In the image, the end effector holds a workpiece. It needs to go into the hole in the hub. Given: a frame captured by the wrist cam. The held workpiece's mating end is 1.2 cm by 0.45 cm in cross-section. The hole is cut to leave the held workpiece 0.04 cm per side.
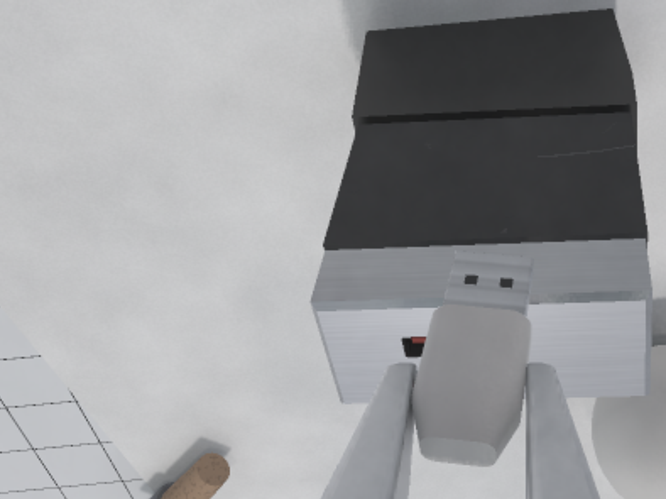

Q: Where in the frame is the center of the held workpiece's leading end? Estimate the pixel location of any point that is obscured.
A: (494, 263)
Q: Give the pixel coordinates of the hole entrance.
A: (440, 346)
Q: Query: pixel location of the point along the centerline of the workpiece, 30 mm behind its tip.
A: (460, 436)
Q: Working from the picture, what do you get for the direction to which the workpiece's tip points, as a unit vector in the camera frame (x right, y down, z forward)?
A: [0.12, -0.61, 0.78]
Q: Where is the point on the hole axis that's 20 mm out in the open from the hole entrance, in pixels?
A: (427, 450)
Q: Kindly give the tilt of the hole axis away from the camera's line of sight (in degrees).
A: 51 degrees
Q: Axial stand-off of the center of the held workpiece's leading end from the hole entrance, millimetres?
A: 2 mm
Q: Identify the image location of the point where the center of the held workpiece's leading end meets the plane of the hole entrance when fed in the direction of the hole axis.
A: (495, 255)
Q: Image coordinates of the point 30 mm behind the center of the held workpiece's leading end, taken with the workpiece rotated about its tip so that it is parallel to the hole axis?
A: (483, 432)
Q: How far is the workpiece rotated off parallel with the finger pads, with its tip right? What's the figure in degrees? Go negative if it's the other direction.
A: 7
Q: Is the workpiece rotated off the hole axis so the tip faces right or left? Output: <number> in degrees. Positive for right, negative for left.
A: 5
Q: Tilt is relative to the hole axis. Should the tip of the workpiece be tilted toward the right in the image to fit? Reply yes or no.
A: no
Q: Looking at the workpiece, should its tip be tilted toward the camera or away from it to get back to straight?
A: away
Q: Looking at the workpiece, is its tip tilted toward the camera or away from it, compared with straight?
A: toward
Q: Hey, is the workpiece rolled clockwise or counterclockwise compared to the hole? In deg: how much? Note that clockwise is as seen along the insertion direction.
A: Clockwise, 4 degrees
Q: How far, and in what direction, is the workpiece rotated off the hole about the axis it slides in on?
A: 4 degrees clockwise
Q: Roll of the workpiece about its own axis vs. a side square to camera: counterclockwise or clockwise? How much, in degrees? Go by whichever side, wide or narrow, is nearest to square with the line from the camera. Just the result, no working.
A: Counterclockwise, 9 degrees
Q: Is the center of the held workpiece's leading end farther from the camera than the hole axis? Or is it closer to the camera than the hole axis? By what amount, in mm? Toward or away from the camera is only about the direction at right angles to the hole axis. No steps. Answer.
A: Closer, 23 mm
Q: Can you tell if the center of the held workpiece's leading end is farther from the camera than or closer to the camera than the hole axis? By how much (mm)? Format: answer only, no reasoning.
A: Closer, 23 mm
